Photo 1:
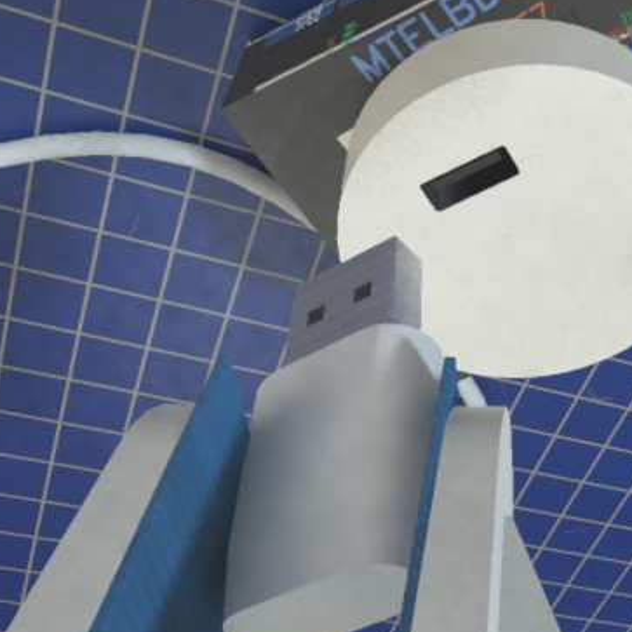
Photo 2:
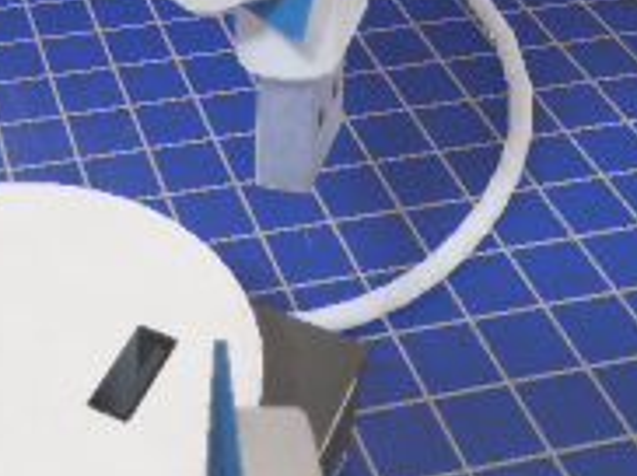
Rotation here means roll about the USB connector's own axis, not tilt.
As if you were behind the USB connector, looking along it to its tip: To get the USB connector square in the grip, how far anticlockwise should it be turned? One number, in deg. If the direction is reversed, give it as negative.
-30
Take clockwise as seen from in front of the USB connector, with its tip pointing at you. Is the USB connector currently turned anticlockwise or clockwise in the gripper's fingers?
Clockwise
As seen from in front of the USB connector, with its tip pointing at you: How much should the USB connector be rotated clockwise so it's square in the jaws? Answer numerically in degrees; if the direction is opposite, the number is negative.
-30
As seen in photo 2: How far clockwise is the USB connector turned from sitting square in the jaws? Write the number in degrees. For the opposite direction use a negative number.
-30
